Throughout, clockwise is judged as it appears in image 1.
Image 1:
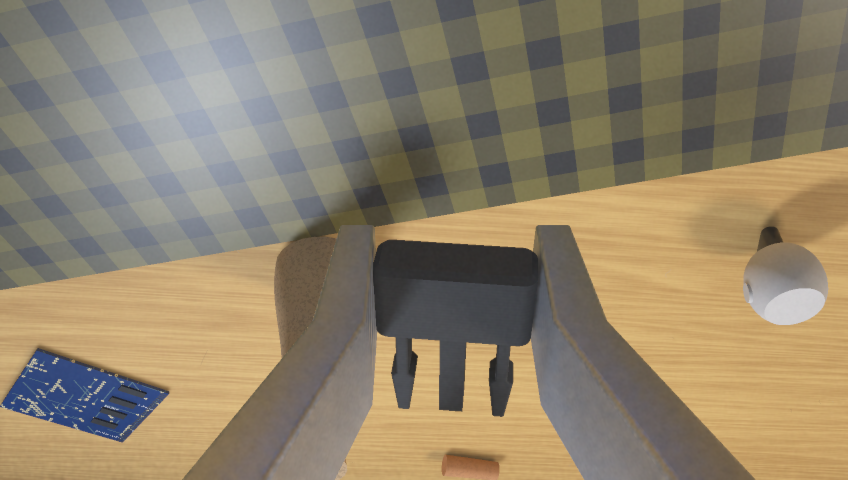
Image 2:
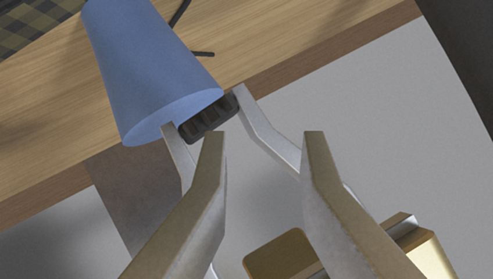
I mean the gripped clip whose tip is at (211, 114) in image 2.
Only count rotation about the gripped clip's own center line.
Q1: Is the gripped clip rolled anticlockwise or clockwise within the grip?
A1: Clockwise
